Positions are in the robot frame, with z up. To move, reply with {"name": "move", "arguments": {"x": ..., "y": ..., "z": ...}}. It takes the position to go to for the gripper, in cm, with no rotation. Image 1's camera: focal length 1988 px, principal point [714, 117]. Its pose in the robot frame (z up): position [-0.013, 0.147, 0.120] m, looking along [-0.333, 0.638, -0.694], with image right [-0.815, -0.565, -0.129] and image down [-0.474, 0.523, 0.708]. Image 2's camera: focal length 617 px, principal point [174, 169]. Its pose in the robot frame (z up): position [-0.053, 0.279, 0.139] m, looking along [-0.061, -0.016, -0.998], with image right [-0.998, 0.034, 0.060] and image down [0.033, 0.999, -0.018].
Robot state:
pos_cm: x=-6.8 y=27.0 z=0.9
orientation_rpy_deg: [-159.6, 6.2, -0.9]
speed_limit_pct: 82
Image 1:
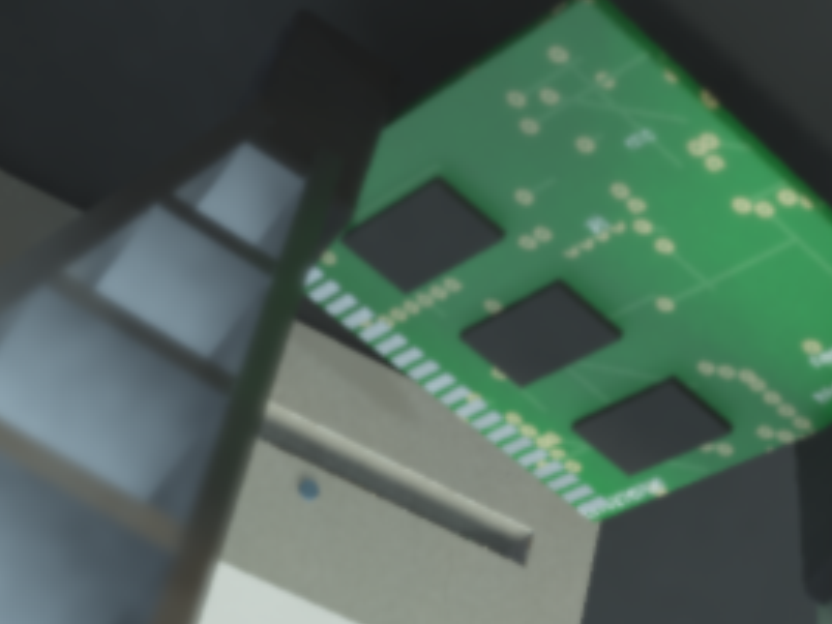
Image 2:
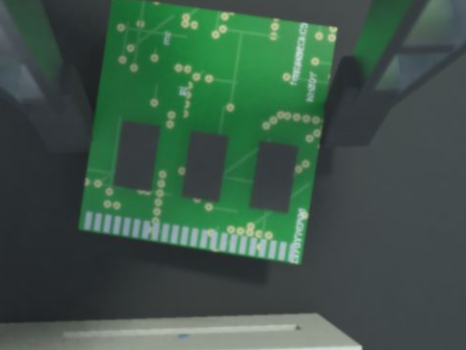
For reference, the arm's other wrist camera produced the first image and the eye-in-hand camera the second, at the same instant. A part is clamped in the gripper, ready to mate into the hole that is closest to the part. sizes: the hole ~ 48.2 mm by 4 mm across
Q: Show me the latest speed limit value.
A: 82%
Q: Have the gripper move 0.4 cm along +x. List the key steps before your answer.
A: Now at x=-6.8 y=27.0 z=0.9
Move by x=0.4 y=0.0 z=0.0
x: -6.8 + 0.4 = -6.4
y: 27.0 + 0.0 = 27.0
z: 0.9 + 0.0 = 0.9
Answer: {"name": "move", "arguments": {"x": -6.4, "y": 27.0, "z": 0.9}}
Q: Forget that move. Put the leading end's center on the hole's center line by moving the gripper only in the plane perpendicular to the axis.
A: {"name": "move", "arguments": {"x": -6.6, "y": 27.0, "z": 0.9}}
